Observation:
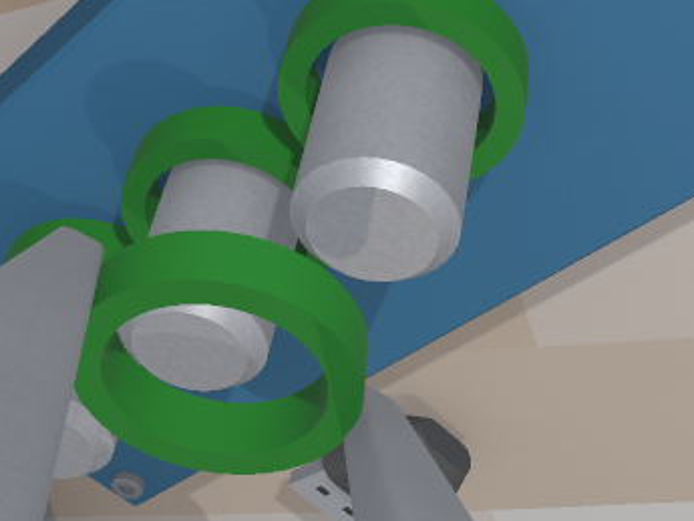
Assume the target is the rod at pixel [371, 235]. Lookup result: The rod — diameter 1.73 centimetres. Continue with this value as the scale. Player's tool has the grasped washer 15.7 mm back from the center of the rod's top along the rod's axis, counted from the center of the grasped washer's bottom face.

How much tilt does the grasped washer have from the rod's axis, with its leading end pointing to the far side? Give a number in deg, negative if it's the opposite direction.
1
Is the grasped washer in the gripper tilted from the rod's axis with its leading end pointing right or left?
left
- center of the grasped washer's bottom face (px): x=224, y=331
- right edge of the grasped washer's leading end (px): x=366, y=360
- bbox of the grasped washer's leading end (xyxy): [82, 228, 368, 423]
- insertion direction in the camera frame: [0.21, -0.67, 0.71]
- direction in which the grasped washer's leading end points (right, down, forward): [0.15, -0.67, 0.73]
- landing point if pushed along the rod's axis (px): x=257, y=214
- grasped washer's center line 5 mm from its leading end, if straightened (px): x=212, y=372
